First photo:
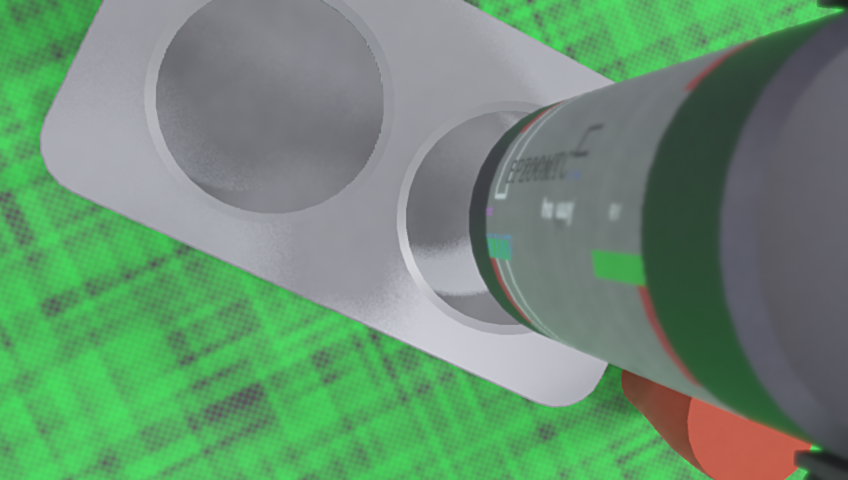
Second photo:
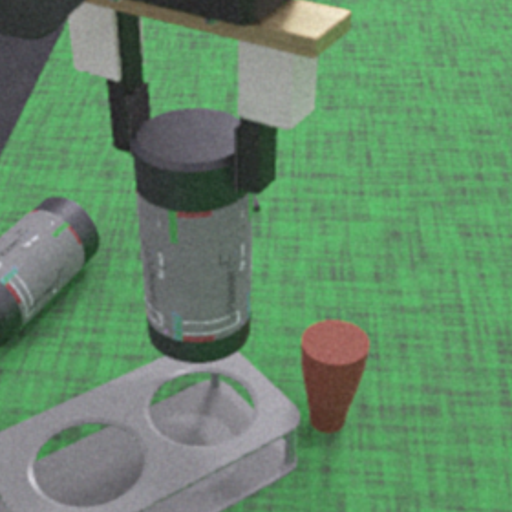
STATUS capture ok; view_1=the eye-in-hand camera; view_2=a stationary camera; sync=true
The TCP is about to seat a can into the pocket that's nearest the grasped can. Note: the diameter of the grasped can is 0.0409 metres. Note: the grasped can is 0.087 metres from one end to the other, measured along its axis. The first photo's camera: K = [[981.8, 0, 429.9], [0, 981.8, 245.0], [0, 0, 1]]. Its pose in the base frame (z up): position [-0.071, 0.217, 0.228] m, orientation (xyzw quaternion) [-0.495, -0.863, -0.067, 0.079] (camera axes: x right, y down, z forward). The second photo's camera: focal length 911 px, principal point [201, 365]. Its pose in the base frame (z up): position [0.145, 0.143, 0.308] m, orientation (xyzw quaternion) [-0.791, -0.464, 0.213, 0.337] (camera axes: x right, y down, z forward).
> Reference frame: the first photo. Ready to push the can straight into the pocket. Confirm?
Yes. It's lined up and straight, so slide it straight in.
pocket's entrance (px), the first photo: [512, 218]
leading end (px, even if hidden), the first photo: [583, 221]
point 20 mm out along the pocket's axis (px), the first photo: [542, 219]
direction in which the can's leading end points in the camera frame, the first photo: [-0.20, -0.04, 0.98]
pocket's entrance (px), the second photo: [201, 405]
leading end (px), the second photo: [199, 332]
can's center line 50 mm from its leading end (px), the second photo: [195, 227]
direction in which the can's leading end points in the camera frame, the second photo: [0.02, 0.73, 0.68]
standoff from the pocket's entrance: 41.5 mm
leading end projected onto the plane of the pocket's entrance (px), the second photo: [201, 405]
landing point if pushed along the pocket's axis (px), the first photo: [513, 218]
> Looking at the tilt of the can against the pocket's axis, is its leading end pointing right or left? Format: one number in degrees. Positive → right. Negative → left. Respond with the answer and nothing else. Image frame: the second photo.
0
